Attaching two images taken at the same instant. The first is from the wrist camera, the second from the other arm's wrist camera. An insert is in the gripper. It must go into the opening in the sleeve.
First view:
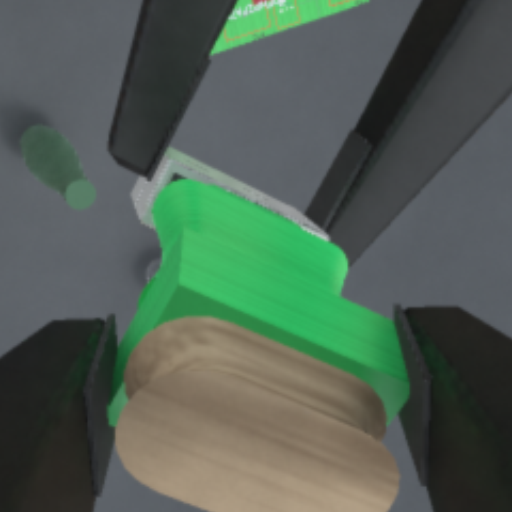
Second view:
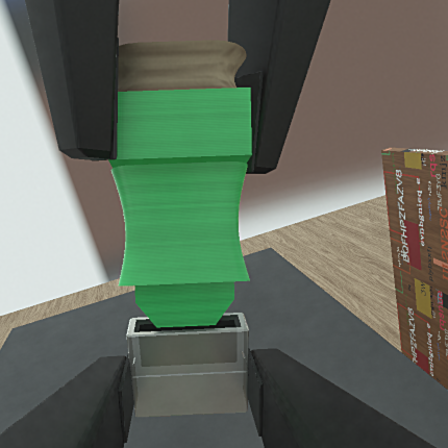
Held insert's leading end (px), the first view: [250, 211]
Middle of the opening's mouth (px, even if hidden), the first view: [236, 229]
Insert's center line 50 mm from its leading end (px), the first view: [257, 405]
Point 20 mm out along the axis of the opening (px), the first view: [259, 258]
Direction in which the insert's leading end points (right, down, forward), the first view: [0.00, -0.51, 0.86]
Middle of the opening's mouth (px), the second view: [187, 323]
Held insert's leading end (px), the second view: [185, 325]
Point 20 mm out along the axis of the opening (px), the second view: [183, 243]
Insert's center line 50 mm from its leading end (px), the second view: [177, 106]
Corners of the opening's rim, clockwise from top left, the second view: [139, 320], [234, 316], [236, 325], [137, 330]
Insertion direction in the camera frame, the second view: [0.05, 0.89, 0.45]
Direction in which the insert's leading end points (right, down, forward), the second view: [0.04, 0.99, 0.14]
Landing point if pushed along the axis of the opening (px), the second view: [186, 329]
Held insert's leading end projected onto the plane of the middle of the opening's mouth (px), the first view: [249, 209]

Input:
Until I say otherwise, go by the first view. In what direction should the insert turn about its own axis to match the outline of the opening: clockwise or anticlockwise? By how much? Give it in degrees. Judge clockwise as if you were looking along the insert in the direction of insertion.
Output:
Clockwise, 1°

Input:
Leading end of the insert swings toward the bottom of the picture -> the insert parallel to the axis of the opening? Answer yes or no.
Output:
Yes

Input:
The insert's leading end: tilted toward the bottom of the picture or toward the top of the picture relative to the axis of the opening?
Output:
Up

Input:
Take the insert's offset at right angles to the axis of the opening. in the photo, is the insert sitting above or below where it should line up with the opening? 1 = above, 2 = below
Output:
1

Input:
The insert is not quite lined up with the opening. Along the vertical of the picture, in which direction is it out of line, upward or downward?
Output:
Upward

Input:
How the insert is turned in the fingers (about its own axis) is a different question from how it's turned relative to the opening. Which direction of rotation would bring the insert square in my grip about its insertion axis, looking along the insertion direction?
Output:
Counterclockwise

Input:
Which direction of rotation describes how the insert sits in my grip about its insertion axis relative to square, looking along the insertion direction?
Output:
Clockwise
